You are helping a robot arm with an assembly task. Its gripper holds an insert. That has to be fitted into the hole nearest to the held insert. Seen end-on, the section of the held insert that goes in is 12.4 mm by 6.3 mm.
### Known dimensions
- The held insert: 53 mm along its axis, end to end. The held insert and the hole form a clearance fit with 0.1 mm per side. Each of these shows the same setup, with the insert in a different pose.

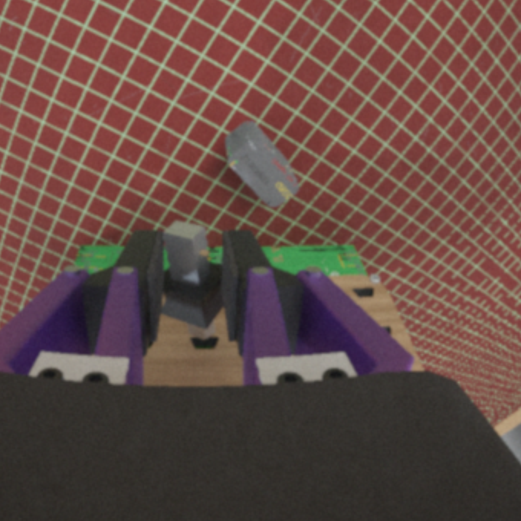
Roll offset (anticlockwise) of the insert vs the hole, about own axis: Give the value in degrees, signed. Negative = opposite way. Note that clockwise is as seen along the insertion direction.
-30.4
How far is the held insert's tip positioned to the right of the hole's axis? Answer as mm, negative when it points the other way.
-2.1
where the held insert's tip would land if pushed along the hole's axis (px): [199, 342]
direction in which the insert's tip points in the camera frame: [0.11, 0.88, 0.46]

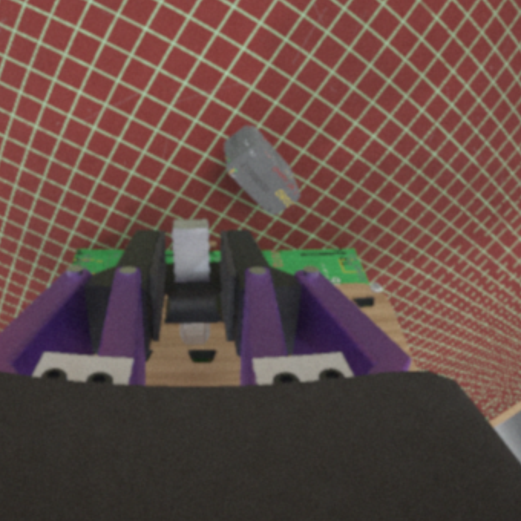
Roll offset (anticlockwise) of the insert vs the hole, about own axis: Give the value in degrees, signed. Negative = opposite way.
0.0
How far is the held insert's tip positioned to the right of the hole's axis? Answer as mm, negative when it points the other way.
-3.2
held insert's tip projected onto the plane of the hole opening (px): [195, 354]
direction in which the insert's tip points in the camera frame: [0.03, 0.95, 0.32]

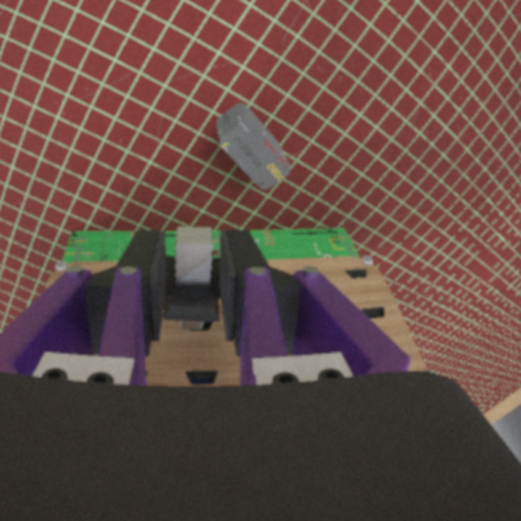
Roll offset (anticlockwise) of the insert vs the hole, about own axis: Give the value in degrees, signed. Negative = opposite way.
-3.2
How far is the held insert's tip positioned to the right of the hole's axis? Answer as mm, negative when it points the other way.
-3.5
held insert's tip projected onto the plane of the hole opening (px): [191, 324]
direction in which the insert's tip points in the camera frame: [-0.04, 0.81, 0.59]

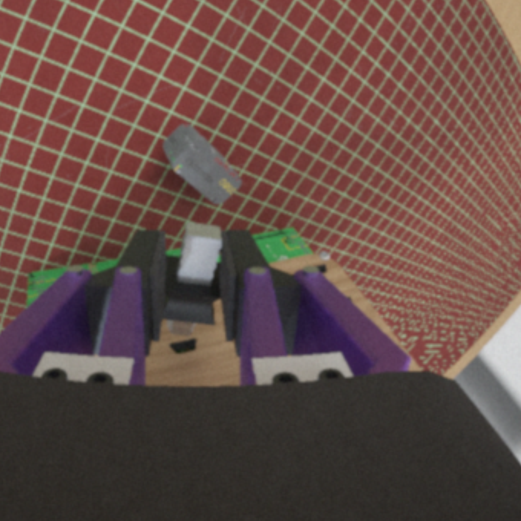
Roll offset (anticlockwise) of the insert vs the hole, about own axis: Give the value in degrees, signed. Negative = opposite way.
-15.9
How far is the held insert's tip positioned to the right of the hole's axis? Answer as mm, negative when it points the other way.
-1.4
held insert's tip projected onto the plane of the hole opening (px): [180, 345]
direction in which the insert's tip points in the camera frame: [-0.19, 0.86, 0.48]

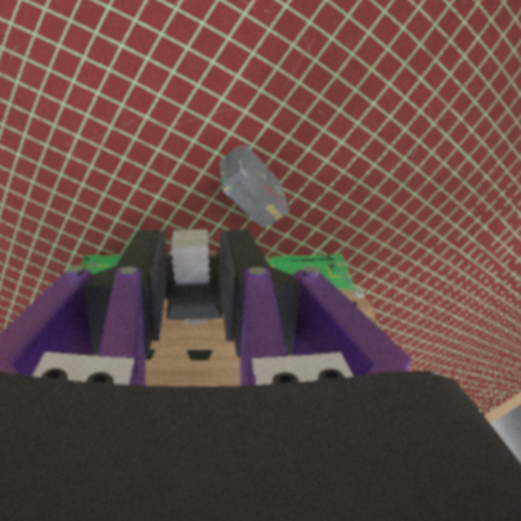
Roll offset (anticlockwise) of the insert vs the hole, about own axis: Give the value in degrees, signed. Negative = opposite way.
0.0
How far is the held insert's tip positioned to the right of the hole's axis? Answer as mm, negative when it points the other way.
-2.1
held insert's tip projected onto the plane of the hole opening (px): [195, 350]
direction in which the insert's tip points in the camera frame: [0.03, 0.75, 0.66]
